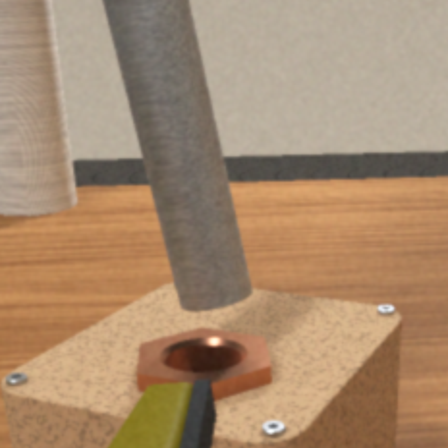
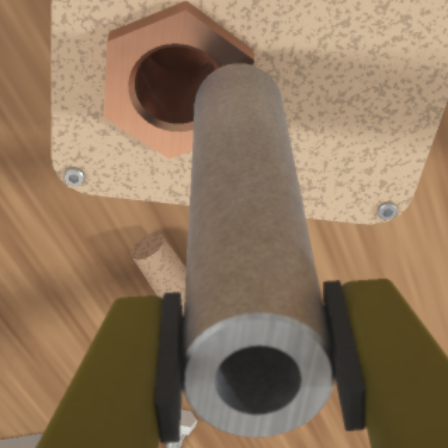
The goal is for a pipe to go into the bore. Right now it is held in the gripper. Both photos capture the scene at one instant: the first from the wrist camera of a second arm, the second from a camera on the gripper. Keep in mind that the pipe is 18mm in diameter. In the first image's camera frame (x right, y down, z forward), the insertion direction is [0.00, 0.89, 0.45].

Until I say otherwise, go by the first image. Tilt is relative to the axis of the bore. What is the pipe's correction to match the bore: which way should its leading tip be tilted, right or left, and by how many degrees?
Left, 10 degrees

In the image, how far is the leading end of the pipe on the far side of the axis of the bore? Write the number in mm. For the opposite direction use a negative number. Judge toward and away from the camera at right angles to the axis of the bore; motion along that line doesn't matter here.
12.4

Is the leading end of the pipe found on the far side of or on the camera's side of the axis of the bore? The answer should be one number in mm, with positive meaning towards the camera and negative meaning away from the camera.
-12.4

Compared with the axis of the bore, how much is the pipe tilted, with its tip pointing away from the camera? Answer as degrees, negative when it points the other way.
-4

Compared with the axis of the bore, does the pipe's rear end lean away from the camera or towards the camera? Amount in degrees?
Away, 4 deg

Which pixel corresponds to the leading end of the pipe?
(216, 298)

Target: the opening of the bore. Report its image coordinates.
(203, 354)

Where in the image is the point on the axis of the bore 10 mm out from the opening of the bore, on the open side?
(201, 314)

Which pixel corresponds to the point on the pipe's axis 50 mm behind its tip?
(165, 84)

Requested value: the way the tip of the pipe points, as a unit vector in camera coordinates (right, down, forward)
[0.18, 0.90, 0.40]

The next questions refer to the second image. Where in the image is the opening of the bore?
(176, 89)

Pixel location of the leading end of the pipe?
(238, 107)

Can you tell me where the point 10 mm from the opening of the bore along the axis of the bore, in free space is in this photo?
(175, 113)

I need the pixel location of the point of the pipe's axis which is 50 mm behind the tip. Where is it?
(246, 215)

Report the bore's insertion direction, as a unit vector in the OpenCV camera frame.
[0.00, -0.69, 0.72]

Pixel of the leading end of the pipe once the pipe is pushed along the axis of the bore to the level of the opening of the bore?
(237, 84)

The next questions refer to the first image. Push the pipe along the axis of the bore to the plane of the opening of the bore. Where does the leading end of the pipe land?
(218, 334)

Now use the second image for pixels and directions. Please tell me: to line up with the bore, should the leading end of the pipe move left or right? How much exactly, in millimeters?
Left, 12.9 mm

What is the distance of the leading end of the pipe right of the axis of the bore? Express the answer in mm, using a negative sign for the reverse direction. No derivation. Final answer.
12.9
